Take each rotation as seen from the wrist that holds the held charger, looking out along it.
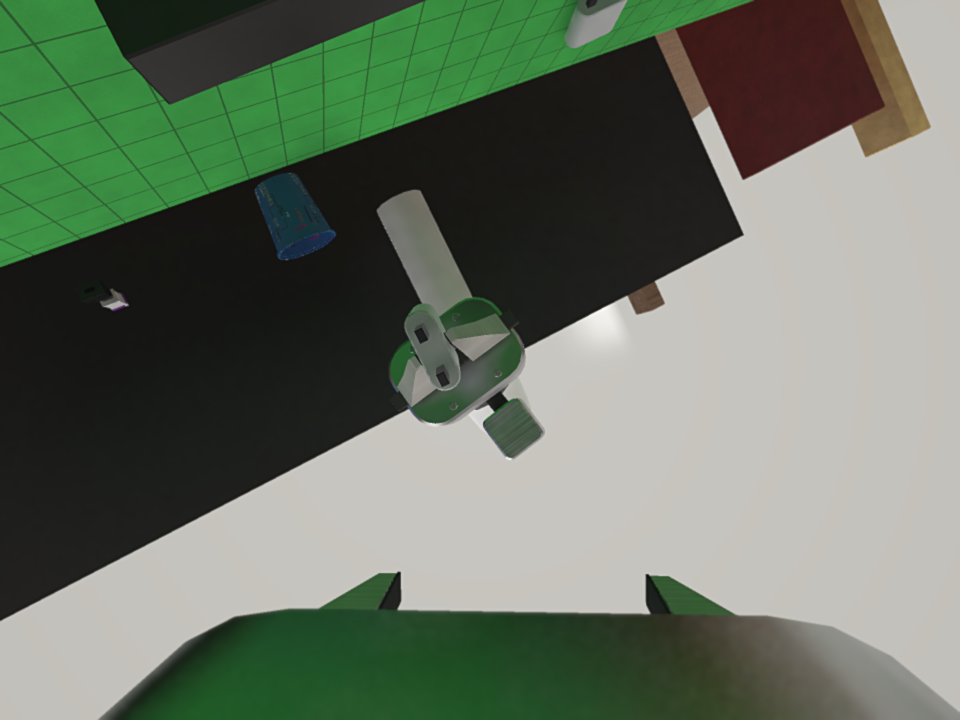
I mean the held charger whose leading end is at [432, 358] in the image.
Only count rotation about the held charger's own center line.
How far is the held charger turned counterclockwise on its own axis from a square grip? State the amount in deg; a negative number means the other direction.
11
